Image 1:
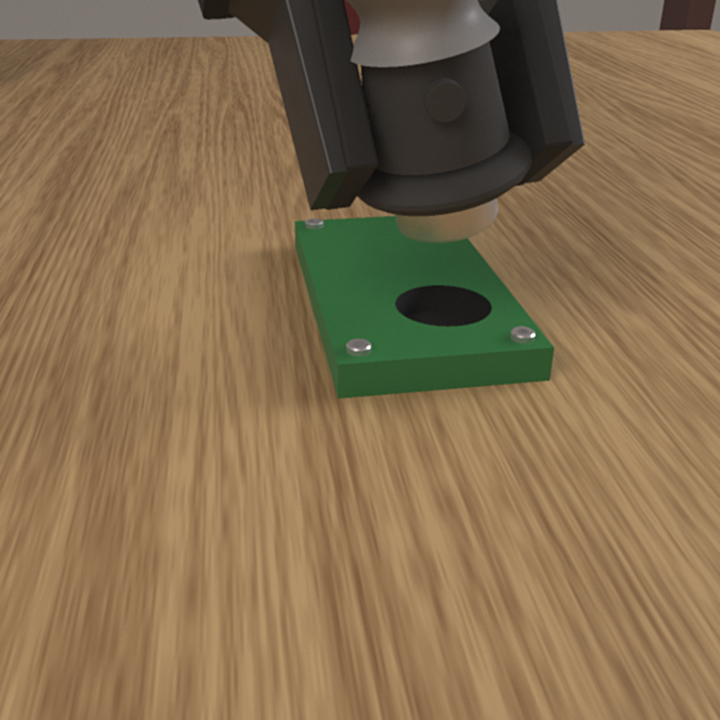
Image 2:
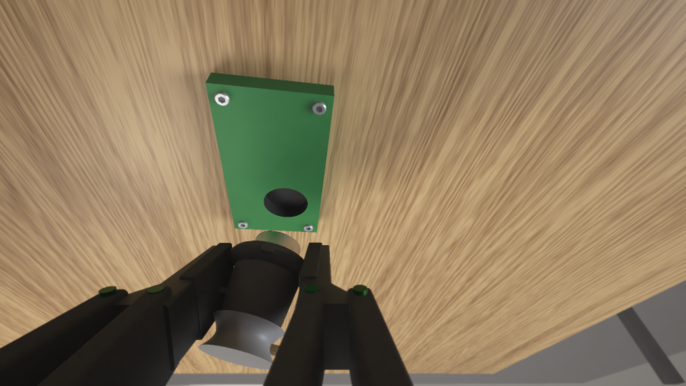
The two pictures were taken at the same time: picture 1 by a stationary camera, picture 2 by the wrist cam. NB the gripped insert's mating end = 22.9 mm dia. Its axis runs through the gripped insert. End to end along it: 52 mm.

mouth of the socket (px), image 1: (443, 304)
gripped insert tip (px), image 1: (447, 219)
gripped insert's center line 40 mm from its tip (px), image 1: (422, 39)
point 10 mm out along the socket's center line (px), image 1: (445, 266)
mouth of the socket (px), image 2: (285, 203)
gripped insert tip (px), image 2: (278, 243)
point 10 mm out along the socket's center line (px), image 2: (284, 217)
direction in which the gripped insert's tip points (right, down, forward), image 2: [0.18, -0.75, 0.64]
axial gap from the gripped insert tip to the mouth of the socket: 23.2 mm
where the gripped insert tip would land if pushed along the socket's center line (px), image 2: (283, 208)
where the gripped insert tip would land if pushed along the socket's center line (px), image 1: (441, 312)

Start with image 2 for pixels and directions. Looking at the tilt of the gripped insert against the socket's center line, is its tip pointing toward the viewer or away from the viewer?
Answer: toward

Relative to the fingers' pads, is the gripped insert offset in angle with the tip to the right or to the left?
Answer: right

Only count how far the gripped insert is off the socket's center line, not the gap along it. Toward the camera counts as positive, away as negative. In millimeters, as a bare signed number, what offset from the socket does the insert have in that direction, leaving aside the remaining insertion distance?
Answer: -4.0

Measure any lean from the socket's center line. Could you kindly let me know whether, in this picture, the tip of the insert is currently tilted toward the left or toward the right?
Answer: The tip is tilted toward the right.
